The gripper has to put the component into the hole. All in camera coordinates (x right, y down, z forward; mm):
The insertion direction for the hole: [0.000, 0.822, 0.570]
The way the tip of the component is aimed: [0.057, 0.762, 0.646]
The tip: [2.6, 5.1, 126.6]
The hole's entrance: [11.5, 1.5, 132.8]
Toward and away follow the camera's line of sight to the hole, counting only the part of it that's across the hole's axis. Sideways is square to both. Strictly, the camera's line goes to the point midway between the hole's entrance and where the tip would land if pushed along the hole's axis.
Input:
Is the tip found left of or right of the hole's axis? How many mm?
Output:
Left, 8.4 mm
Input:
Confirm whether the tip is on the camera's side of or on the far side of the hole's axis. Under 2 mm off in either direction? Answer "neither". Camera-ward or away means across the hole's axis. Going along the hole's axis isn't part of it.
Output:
Camera's side
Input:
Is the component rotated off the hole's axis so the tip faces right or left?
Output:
Right
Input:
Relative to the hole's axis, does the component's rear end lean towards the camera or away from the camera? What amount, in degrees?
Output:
Towards, 6°
